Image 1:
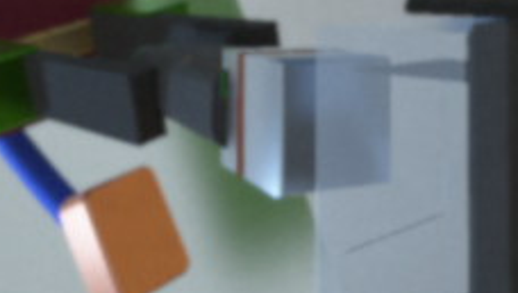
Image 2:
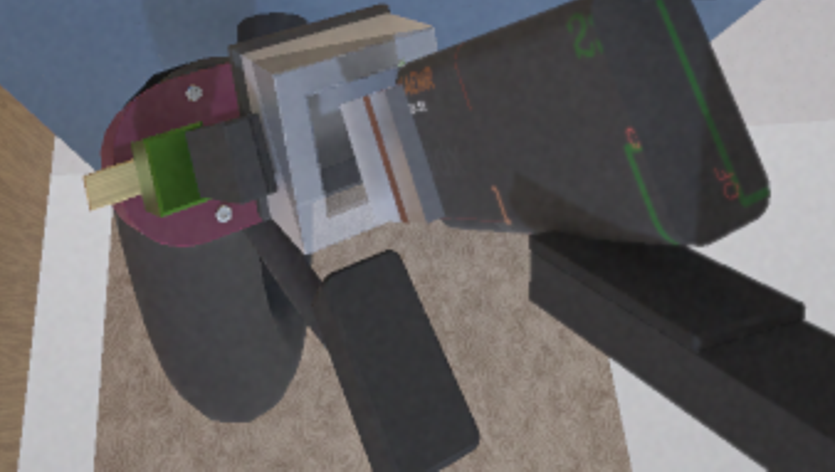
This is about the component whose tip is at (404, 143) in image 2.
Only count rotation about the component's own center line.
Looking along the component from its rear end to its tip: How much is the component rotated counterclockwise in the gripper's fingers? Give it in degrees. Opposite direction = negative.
13.6
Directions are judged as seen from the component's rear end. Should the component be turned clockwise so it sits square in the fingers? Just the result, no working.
Yes
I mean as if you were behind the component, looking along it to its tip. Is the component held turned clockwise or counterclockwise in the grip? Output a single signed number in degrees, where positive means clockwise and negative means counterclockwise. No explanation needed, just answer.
-13.6
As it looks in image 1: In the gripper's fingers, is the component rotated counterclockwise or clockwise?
Clockwise
